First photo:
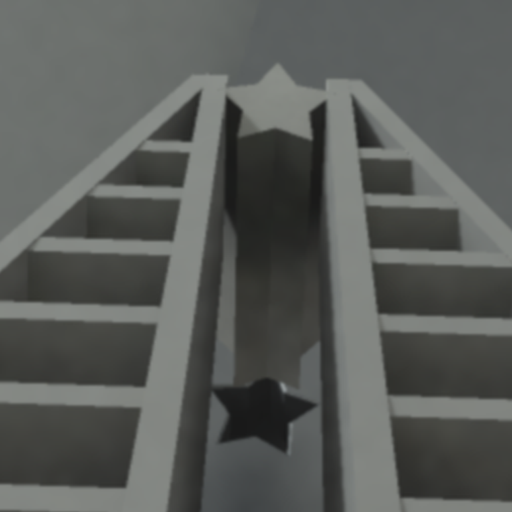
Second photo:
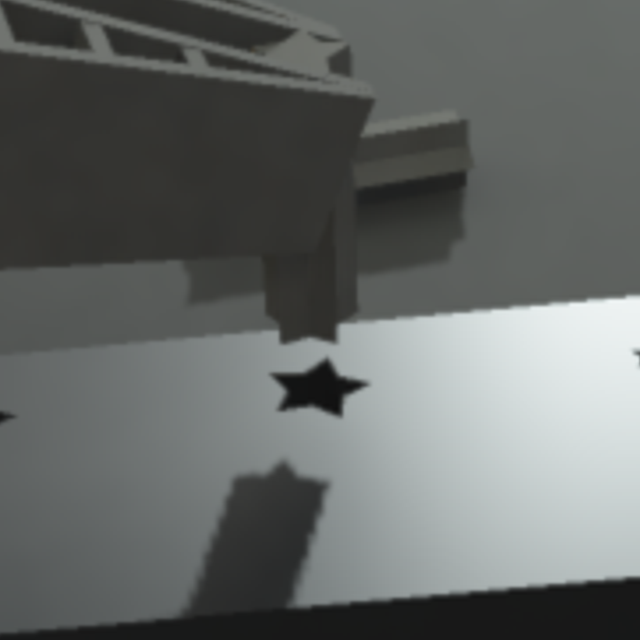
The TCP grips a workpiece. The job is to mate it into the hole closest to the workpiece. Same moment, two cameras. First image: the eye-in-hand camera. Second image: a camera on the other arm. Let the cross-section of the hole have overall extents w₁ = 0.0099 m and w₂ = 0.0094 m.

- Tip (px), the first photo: (267, 352)
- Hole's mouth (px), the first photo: (261, 409)
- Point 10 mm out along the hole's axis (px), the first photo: (263, 332)
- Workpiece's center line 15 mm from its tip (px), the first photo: (271, 232)
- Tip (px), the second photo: (311, 322)
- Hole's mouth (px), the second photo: (317, 388)
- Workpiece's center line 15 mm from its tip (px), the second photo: (305, 189)
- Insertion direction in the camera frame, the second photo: [0.08, 0.72, 0.69]
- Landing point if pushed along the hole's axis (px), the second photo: (311, 391)
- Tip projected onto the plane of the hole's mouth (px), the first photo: (265, 415)
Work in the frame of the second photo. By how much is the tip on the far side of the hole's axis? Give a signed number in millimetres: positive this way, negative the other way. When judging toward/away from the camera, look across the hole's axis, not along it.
-0.6
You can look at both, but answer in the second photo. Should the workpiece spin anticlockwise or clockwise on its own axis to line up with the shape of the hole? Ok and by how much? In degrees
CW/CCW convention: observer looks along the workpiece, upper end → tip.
8 deg clockwise
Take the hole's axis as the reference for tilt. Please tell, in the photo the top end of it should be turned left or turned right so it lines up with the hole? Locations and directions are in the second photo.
right
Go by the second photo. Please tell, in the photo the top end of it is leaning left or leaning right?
left
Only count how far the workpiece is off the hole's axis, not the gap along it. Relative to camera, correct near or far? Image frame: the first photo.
Far
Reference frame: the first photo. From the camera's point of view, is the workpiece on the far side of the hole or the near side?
The near side
